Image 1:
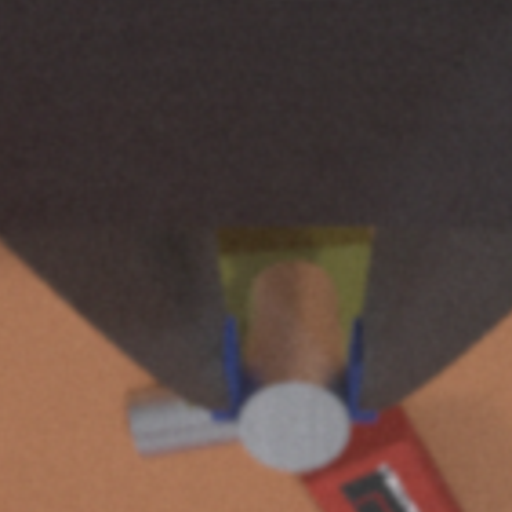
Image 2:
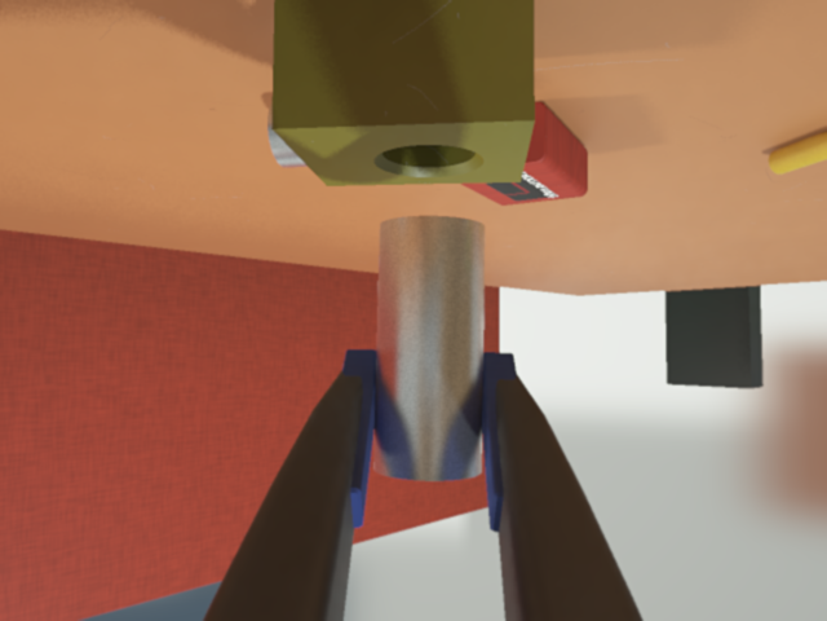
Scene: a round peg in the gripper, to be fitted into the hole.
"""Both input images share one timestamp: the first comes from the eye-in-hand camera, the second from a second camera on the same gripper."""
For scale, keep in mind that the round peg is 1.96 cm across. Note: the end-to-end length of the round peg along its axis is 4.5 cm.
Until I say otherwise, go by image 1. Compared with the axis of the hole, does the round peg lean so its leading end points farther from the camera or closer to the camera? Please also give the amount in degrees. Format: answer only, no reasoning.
0 degrees
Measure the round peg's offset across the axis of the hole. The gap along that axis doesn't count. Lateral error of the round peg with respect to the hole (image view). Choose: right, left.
Right
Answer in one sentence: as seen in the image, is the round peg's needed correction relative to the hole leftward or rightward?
Its needed correction is leftward.
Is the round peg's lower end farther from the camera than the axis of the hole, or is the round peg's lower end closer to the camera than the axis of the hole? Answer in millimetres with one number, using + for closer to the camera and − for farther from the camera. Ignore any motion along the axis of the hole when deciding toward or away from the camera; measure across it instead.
21.1
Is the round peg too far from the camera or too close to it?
Too close to the camera, by 21.1 mm.
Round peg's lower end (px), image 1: (294, 301)
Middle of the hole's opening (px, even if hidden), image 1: (289, 339)
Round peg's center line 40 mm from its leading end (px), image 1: (294, 412)
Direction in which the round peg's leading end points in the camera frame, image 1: [0.00, -0.60, 0.80]
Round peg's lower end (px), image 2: (432, 226)
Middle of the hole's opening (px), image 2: (428, 162)
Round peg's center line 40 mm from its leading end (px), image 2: (427, 443)
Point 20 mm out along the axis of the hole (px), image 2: (428, 251)
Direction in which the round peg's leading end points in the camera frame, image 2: [0.02, -1.00, 0.06]
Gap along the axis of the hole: 18.5 mm
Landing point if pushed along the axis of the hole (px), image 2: (432, 129)
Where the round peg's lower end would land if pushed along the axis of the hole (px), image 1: (292, 261)
